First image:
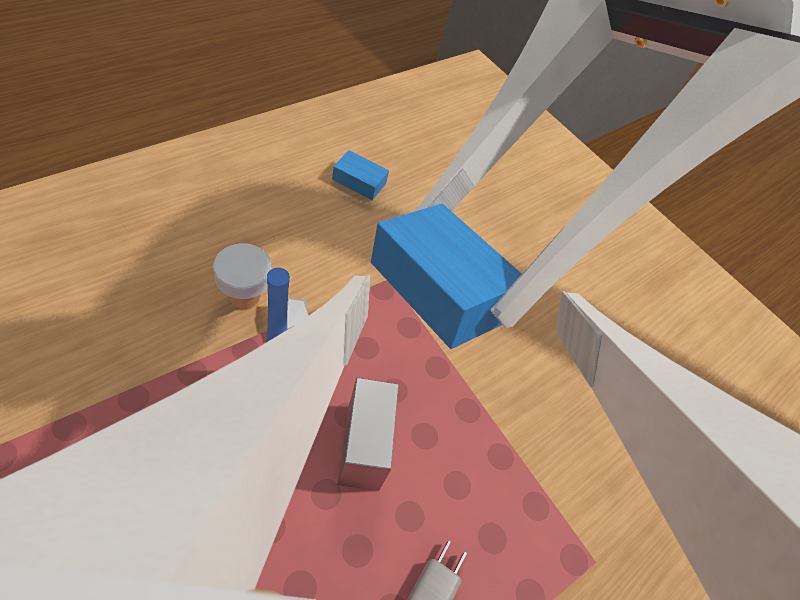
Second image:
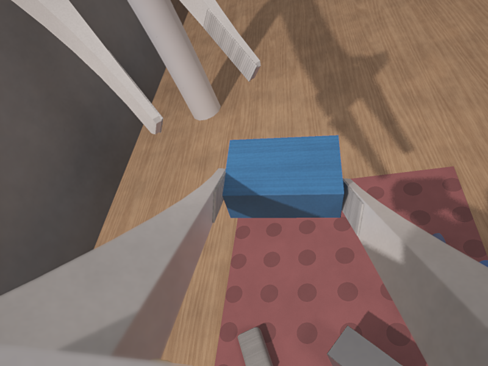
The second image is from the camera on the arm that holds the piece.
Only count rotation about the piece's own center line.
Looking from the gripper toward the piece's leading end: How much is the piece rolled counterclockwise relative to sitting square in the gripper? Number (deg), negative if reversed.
+9

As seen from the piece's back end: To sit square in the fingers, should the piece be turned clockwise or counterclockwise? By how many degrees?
clockwise, 9°

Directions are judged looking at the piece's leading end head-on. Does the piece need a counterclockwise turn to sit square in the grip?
yes
